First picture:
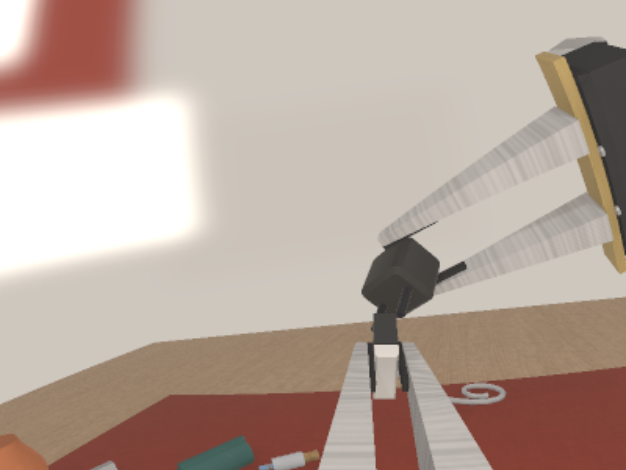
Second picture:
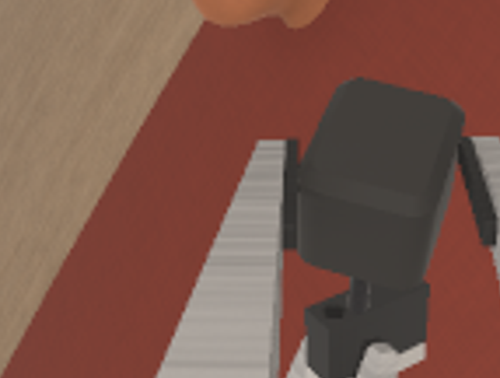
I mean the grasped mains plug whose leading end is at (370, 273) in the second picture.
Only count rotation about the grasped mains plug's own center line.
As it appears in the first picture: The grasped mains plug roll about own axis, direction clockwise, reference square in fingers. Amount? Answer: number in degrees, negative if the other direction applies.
-19
